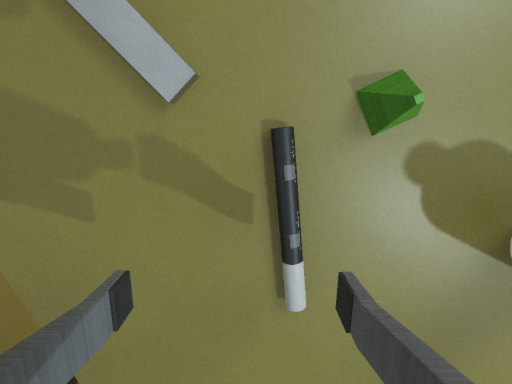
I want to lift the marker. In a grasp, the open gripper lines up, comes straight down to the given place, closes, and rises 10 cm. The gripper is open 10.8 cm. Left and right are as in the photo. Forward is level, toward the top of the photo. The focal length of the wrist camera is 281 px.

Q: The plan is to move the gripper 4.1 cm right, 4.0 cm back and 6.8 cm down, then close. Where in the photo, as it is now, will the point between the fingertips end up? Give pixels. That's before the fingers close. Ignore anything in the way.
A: (293, 285)

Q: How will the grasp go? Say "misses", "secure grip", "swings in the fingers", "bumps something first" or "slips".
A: secure grip
